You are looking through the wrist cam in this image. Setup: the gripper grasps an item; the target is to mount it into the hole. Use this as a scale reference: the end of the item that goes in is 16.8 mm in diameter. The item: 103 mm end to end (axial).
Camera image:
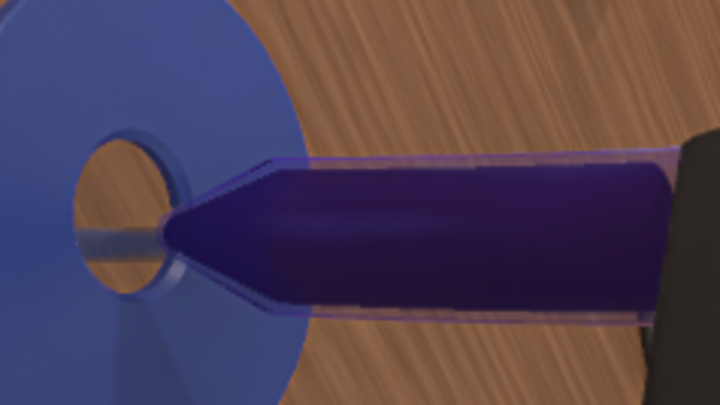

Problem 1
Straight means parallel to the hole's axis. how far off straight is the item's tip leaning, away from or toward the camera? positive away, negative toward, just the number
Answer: -3°
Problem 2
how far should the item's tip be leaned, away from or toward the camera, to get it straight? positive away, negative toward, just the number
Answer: +3°
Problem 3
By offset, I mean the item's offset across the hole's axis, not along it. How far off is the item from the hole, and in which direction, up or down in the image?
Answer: 1.9 mm down
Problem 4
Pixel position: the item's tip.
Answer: x=168, y=232
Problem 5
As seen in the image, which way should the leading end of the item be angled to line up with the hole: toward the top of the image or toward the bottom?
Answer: bottom
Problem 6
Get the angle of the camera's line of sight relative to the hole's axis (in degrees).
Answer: 47°
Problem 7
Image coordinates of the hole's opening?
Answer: x=136, y=216
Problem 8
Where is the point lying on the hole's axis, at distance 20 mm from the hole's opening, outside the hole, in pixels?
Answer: x=274, y=212
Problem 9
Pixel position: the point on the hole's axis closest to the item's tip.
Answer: x=181, y=215
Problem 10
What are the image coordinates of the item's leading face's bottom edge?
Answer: x=168, y=251
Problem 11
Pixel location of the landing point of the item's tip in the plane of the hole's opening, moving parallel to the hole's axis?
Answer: x=123, y=233
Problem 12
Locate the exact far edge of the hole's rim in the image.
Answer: x=188, y=215
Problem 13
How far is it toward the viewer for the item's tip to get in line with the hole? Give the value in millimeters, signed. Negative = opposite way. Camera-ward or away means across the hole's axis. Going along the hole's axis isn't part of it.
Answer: -2.3
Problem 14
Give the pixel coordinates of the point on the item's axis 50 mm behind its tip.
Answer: x=583, y=238
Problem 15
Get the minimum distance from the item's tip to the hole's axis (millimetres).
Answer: 3.0 mm
